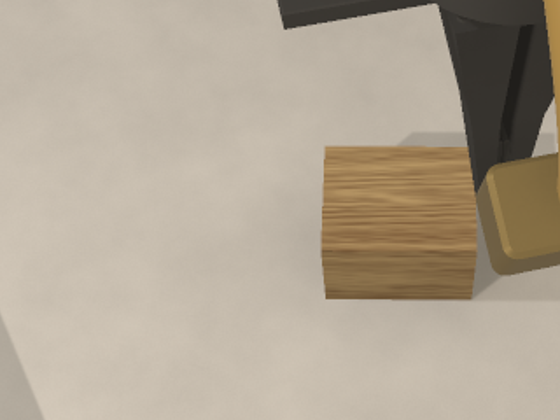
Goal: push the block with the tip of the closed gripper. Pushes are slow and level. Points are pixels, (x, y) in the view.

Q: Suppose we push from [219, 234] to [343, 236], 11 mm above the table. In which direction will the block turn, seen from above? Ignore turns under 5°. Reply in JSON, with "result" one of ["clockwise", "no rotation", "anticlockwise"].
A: {"result": "no rotation"}

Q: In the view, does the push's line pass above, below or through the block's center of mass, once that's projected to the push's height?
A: Through it

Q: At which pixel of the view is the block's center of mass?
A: [399, 224]

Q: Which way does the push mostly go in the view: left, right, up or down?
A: right
